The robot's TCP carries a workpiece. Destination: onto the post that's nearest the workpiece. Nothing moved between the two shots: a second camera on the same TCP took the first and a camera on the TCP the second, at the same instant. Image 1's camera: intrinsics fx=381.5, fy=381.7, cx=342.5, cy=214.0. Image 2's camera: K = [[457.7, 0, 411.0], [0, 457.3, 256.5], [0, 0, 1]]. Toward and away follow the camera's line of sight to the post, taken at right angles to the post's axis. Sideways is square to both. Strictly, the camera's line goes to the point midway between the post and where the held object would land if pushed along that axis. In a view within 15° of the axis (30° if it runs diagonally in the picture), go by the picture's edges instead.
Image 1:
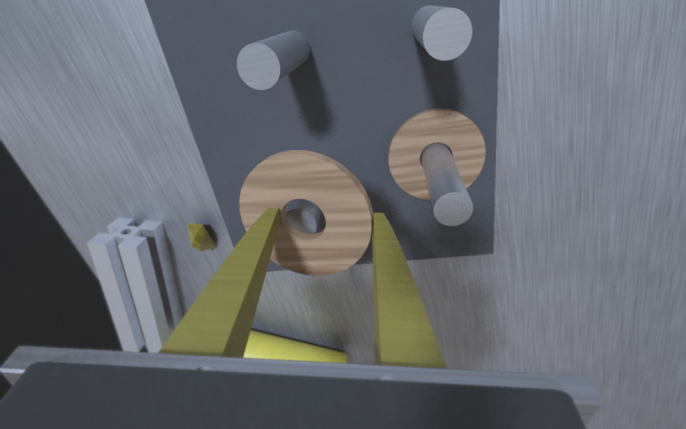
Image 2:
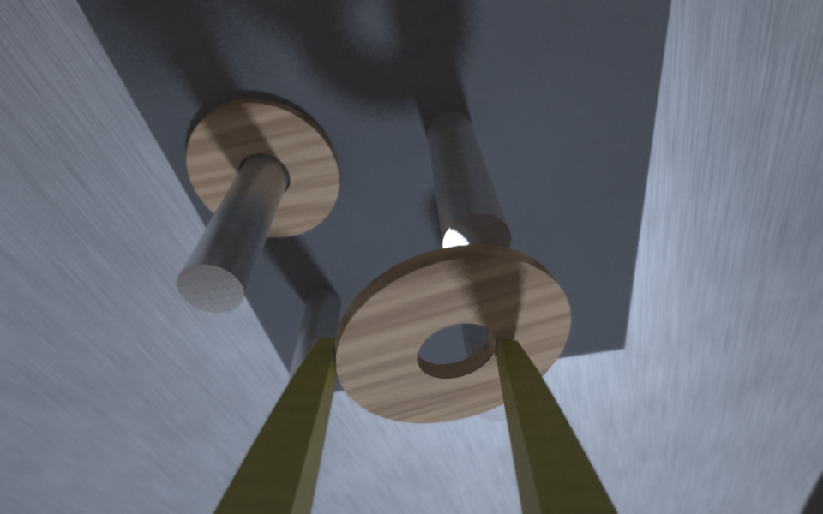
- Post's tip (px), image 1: (298, 224)
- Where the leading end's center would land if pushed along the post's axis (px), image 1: (313, 195)
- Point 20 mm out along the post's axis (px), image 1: (288, 252)
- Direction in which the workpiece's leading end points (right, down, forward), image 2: [-0.18, -0.60, 0.78]
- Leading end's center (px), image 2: (451, 337)
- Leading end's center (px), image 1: (307, 214)
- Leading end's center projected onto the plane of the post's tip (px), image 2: (445, 290)
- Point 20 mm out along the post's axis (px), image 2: (492, 306)
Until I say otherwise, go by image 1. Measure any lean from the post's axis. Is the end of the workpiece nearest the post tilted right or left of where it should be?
right
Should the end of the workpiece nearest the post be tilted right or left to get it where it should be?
left
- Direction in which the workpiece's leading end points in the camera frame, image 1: [0.24, -0.47, 0.85]
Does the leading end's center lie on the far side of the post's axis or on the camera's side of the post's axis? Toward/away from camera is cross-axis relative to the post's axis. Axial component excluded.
Camera's side
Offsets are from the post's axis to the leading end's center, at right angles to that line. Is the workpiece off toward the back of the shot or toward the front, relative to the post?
Toward the front
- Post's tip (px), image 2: (477, 242)
